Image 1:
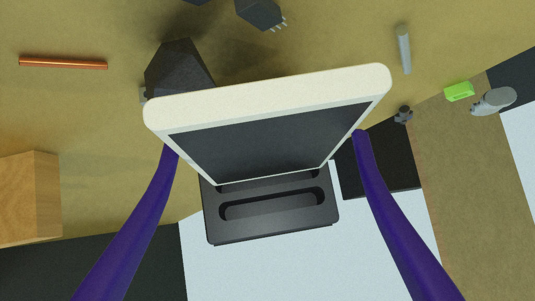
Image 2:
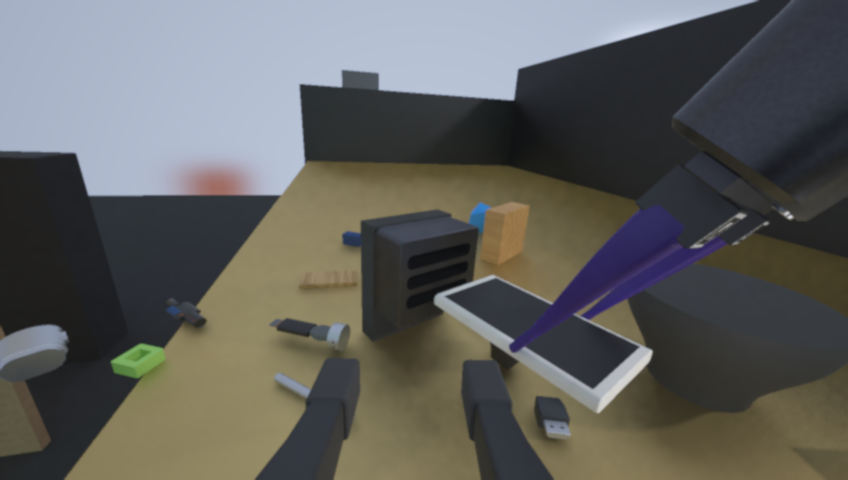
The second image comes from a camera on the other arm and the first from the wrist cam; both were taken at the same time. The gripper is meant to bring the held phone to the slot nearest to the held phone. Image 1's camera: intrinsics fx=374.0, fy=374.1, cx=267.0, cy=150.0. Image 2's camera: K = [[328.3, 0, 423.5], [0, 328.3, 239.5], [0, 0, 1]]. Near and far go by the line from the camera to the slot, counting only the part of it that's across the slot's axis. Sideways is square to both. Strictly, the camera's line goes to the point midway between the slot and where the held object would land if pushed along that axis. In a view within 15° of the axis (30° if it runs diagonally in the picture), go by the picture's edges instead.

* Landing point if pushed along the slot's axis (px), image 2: (440, 274)
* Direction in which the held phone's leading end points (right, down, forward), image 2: [-0.61, -0.29, 0.73]
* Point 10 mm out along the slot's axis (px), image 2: (448, 279)
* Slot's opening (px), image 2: (439, 274)
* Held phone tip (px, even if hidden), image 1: (267, 169)

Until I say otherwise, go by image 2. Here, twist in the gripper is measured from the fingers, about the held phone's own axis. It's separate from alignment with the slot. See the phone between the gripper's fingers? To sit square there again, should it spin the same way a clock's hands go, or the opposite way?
It should spin the same way as a clock's hands, by 9.9°.
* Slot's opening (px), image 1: (267, 176)
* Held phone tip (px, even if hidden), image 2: (466, 288)

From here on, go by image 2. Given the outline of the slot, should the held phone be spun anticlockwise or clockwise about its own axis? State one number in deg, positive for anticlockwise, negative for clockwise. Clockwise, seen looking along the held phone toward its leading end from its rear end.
0.0
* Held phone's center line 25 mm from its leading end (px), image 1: (267, 160)
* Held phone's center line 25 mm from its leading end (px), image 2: (492, 303)
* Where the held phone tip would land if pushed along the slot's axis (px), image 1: (266, 177)
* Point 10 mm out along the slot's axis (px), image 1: (267, 174)

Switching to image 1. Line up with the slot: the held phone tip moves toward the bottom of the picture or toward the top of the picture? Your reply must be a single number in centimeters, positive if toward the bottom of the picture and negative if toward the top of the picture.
-0.04

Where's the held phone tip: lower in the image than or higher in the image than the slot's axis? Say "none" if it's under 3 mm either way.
none

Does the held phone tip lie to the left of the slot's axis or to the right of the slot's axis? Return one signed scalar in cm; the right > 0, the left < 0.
-0.03
